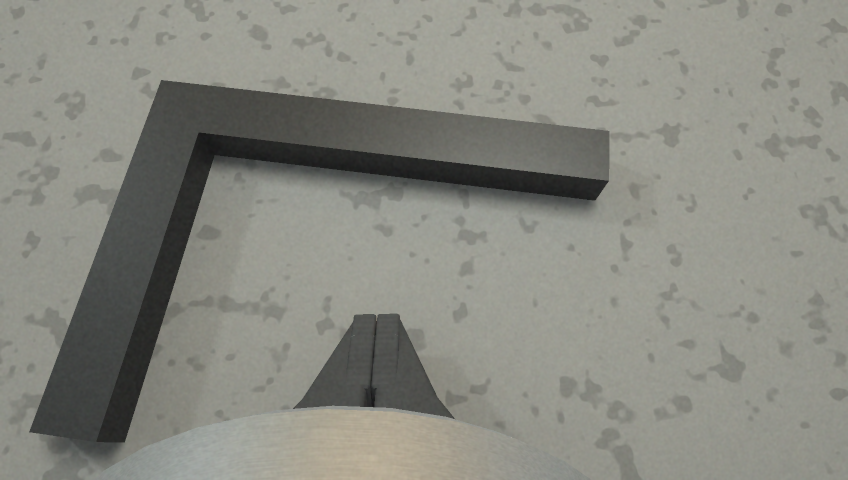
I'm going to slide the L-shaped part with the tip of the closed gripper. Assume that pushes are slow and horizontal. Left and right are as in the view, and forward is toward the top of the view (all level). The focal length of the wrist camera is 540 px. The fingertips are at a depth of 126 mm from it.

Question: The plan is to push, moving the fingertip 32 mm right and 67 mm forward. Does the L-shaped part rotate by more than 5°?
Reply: Yes.

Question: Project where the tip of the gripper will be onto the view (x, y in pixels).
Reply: [501, 91]

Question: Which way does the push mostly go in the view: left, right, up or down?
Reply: up

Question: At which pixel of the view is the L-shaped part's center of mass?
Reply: [289, 188]
